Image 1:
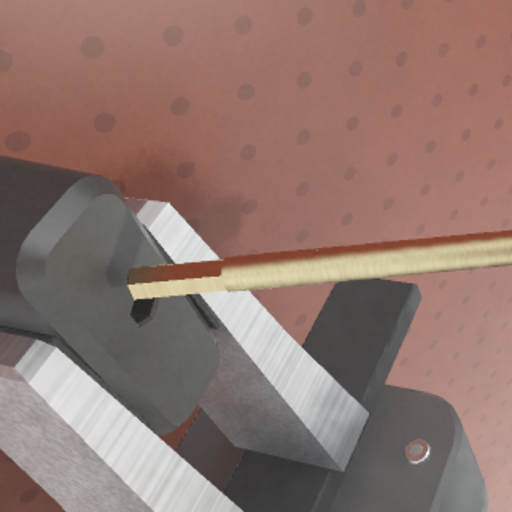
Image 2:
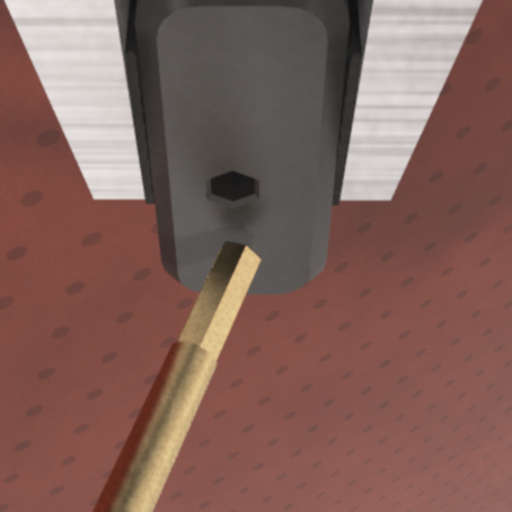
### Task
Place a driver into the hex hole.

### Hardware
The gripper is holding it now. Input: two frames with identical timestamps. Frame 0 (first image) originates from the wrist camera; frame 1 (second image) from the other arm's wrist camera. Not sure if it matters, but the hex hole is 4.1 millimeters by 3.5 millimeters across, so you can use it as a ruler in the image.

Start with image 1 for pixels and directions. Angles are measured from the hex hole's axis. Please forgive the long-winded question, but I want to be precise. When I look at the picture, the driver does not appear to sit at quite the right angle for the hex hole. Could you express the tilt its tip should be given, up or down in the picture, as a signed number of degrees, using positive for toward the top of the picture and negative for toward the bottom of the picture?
+19°
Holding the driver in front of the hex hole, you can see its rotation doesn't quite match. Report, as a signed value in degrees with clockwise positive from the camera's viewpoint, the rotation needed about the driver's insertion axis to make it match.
-18 degrees
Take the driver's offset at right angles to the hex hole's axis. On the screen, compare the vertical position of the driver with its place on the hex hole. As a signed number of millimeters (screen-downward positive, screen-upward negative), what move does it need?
+2.2 mm
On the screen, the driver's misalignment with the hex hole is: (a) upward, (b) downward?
(a) upward
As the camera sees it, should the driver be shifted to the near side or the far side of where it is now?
the far side
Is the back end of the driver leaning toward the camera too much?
No
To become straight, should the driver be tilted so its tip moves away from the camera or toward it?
It should be tilted so its tip moves away from the camera.
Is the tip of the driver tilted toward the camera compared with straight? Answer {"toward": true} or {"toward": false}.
{"toward": true}
